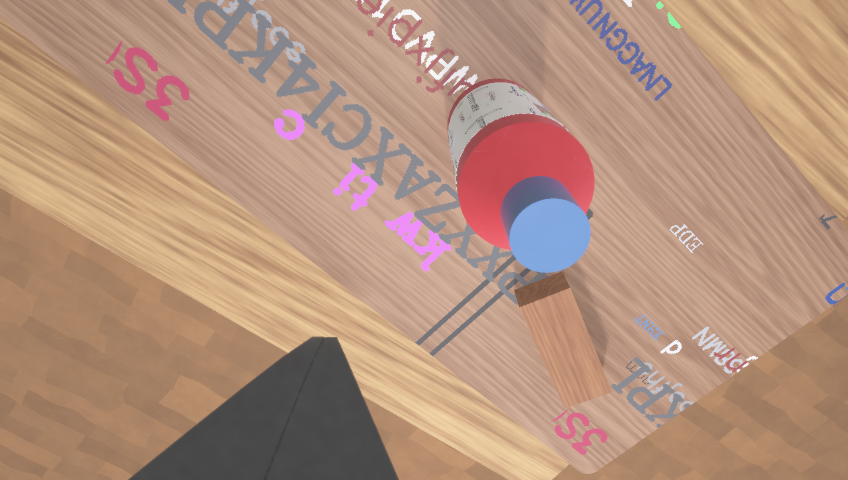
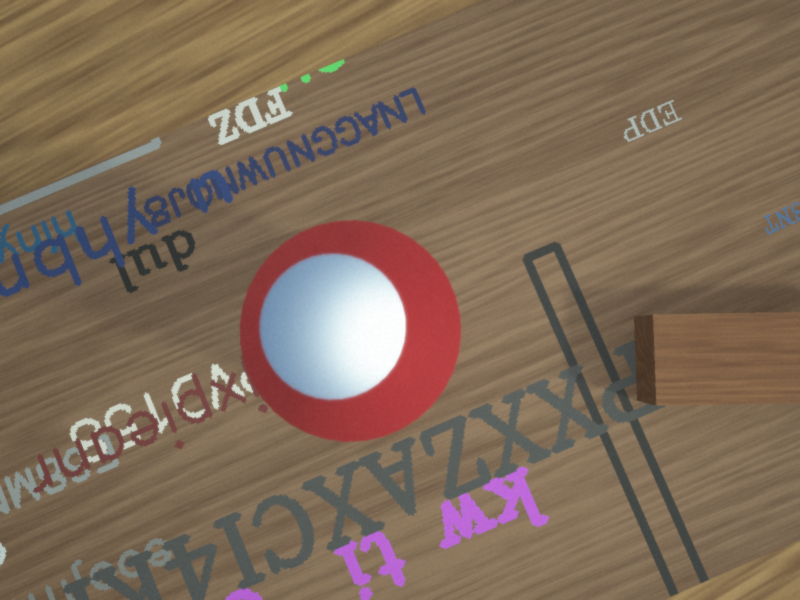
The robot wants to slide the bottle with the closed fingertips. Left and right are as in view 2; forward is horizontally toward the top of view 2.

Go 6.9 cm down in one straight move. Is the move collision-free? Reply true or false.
true
